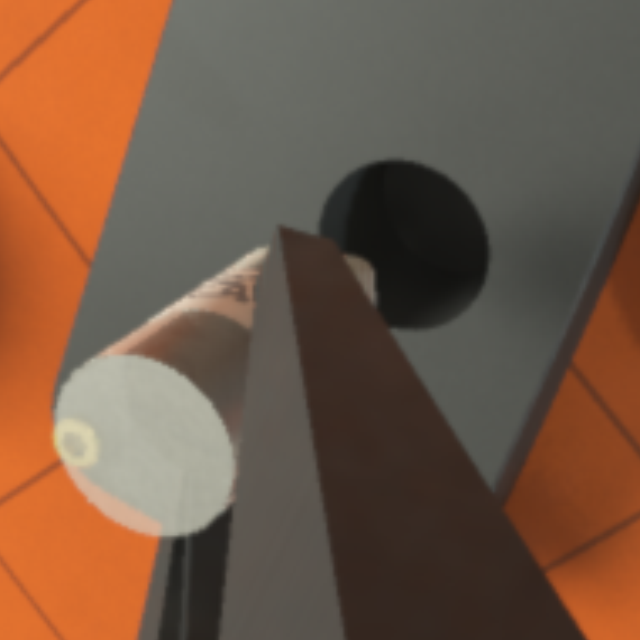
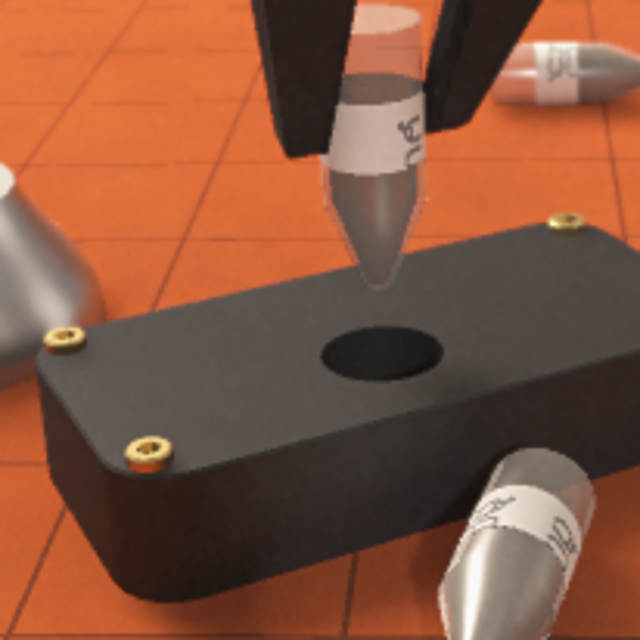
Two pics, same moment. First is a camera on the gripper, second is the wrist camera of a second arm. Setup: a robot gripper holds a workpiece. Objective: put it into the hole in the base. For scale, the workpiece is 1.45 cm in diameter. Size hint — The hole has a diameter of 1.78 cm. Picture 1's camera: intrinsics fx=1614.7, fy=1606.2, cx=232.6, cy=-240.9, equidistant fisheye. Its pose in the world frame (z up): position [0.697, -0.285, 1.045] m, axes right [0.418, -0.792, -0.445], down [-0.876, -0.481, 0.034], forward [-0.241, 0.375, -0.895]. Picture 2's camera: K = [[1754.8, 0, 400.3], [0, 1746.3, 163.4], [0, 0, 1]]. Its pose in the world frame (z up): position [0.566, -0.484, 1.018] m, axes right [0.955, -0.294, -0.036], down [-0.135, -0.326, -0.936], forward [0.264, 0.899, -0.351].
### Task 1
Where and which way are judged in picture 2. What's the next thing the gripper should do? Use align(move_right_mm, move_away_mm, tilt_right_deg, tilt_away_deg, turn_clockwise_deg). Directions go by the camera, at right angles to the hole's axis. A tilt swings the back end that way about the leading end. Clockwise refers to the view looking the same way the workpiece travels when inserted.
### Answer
align(0.1, -0.8, 0, 0, 0)

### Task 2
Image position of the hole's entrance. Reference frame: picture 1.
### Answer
(402, 246)

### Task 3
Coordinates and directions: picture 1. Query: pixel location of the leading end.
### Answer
(355, 275)

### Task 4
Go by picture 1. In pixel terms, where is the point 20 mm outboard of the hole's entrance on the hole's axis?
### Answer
(320, 316)

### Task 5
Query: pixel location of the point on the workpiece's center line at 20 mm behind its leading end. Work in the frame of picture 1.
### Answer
(261, 352)

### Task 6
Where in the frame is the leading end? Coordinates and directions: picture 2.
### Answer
(378, 285)

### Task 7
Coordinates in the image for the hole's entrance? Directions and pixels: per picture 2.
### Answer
(382, 353)

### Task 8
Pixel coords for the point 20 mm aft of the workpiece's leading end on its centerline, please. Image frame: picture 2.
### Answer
(372, 154)

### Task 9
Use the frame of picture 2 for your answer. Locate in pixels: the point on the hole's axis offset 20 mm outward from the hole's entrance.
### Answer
(376, 225)

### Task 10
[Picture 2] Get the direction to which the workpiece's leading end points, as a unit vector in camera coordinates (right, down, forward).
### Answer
[0.04, 0.94, 0.35]

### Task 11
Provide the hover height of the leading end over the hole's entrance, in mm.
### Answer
10

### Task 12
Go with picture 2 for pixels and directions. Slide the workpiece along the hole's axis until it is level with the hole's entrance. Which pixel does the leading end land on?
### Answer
(381, 350)

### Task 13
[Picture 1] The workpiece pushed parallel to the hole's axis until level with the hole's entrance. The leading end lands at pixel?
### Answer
(396, 241)
